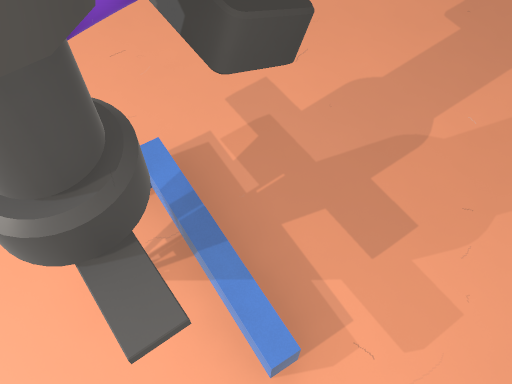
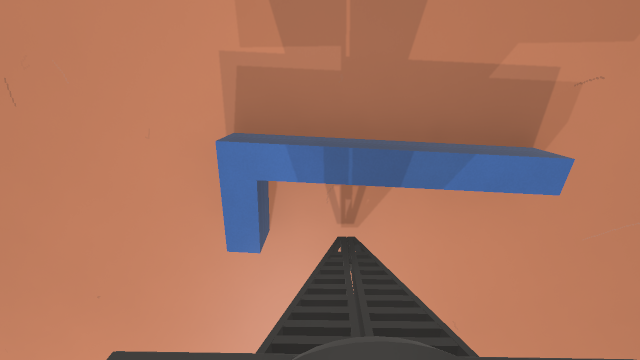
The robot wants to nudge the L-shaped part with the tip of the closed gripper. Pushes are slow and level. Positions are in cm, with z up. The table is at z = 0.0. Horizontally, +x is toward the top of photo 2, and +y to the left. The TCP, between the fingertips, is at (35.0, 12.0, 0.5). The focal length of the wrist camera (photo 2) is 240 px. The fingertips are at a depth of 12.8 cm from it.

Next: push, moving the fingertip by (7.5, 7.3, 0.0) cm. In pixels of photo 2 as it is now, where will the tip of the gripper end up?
(184, 89)

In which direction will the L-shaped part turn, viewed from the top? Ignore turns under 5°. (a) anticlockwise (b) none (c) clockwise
c
